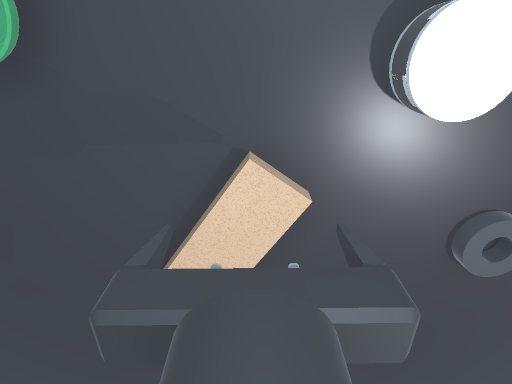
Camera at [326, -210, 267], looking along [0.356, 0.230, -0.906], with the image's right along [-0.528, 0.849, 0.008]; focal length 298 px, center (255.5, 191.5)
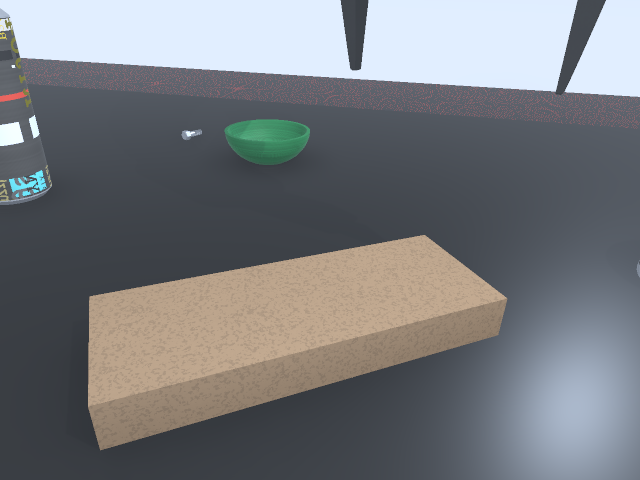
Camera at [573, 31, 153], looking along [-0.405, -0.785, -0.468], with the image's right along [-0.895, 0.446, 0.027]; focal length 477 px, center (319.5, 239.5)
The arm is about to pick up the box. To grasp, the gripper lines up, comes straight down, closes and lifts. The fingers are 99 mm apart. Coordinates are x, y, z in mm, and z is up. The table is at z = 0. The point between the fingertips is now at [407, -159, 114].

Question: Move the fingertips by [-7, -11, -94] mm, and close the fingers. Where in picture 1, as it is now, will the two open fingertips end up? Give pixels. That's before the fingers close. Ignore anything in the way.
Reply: [190, 159] and [303, 158]

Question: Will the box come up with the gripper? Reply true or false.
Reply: false
